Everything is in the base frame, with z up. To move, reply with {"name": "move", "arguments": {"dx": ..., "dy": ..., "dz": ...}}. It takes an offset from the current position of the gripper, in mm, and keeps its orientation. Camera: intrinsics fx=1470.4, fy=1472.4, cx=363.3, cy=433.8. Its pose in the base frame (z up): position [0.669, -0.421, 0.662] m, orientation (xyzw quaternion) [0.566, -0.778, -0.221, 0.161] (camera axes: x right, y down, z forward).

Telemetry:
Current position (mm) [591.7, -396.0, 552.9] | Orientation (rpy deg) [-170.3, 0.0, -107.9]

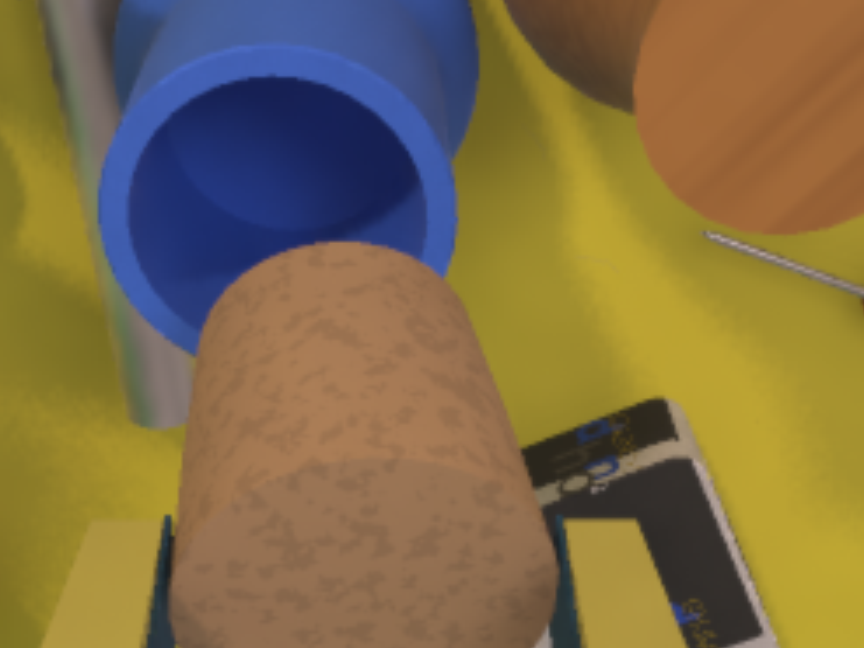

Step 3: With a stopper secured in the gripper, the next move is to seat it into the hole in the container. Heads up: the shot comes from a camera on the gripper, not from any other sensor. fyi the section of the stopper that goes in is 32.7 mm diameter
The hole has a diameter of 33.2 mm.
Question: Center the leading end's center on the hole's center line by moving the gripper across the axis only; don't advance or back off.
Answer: {"name": "move", "arguments": {"dx": 11.6, "dy": 3.2, "dz": 0.0}}

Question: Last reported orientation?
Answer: [-170.3, 0.0, -107.9]
